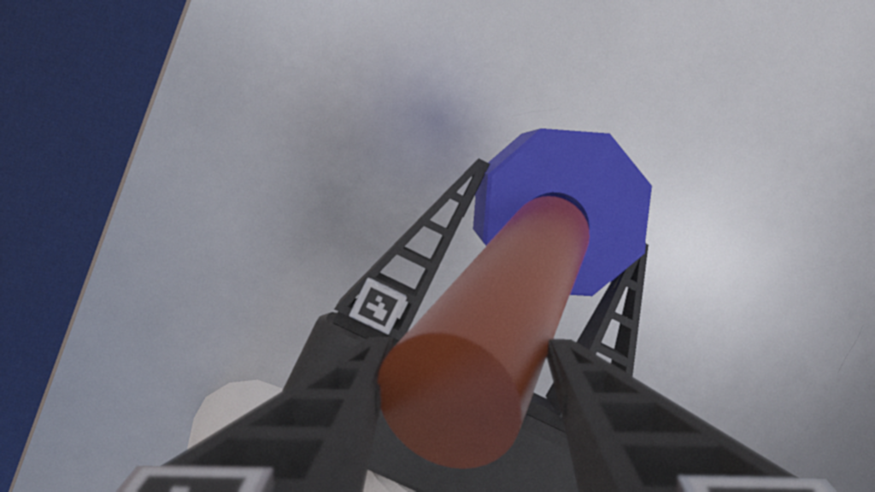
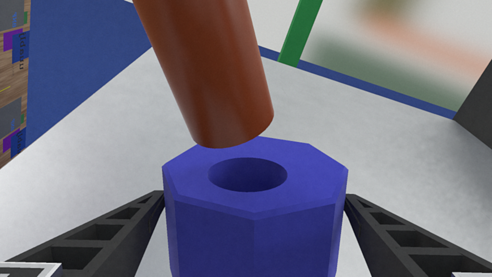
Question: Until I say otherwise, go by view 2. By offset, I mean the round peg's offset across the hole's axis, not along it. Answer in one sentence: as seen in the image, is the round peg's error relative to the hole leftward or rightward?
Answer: Its error is leftward.

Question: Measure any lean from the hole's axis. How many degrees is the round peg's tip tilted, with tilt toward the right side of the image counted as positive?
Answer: 15°

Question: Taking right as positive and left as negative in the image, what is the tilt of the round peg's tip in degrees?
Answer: 15°

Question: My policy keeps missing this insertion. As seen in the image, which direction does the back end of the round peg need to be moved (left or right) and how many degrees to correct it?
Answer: Right, 15 degrees

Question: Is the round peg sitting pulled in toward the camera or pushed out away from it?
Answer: Pulled in toward the camera, 2.6 mm.

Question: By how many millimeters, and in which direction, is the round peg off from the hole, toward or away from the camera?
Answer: 2.6 mm toward the camera

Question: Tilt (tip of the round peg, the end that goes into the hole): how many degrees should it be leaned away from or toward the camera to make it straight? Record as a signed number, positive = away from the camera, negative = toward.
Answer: -17°

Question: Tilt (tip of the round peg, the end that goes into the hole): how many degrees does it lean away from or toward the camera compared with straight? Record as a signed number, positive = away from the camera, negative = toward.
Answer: 17°
